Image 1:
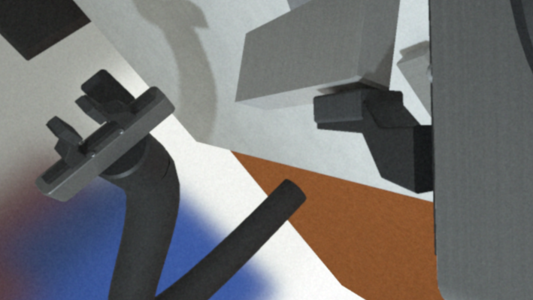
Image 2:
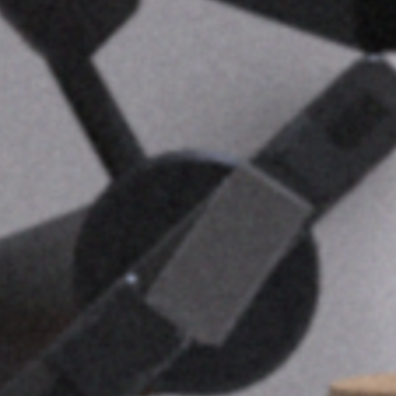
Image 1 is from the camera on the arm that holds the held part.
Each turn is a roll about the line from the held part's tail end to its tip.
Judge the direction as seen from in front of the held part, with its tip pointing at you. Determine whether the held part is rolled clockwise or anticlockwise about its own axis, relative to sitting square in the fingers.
Anticlockwise

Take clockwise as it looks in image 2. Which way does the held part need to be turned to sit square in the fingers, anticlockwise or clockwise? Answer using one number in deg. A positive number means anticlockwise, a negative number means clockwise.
-12

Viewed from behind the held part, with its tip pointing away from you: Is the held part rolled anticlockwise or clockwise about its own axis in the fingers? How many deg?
12° clockwise
